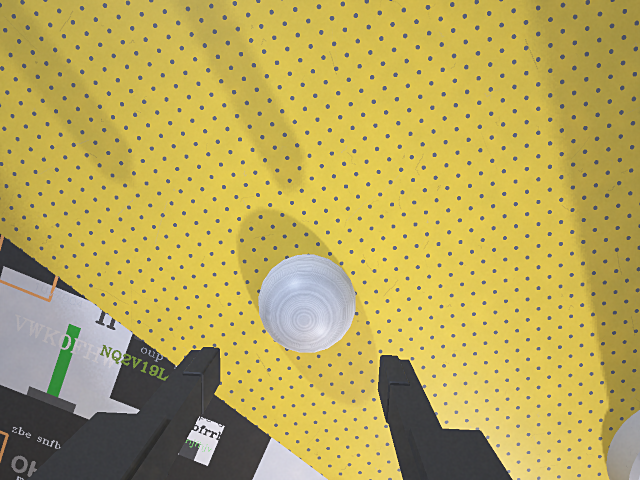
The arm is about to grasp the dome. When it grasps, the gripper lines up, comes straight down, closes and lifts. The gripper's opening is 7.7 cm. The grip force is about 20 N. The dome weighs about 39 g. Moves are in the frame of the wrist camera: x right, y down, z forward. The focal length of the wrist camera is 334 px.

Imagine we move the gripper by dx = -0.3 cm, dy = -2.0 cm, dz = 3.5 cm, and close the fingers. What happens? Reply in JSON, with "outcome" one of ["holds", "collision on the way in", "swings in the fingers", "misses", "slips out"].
{"outcome": "slips out"}

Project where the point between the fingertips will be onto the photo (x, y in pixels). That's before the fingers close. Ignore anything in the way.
(297, 311)

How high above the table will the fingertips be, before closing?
2.1 cm
